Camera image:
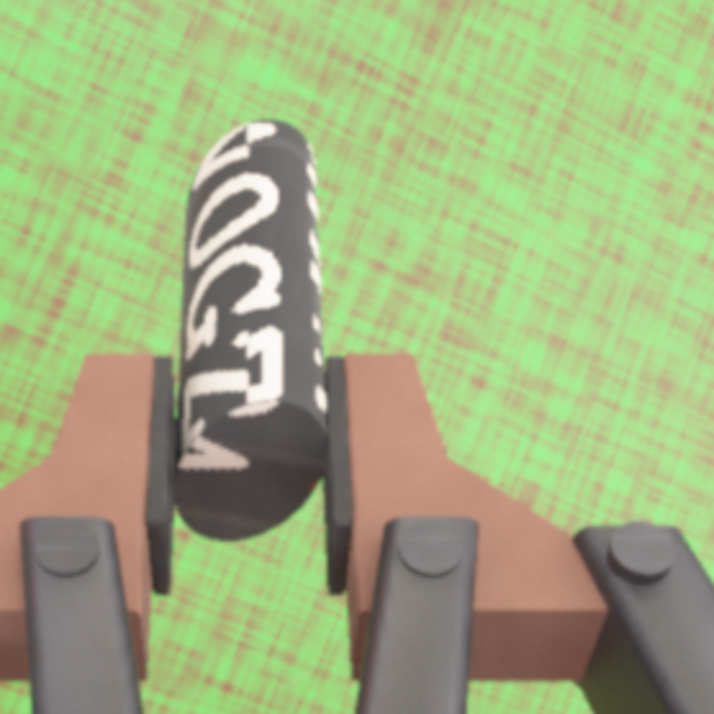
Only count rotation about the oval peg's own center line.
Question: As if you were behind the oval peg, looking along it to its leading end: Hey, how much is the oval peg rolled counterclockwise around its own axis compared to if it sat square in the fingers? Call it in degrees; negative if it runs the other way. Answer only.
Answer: -18
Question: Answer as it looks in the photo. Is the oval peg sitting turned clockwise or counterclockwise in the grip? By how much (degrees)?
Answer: 18° clockwise
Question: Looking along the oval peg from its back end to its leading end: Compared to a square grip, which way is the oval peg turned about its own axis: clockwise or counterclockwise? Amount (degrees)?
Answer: 18° clockwise
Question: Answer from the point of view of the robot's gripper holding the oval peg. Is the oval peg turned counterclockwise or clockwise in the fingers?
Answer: Clockwise
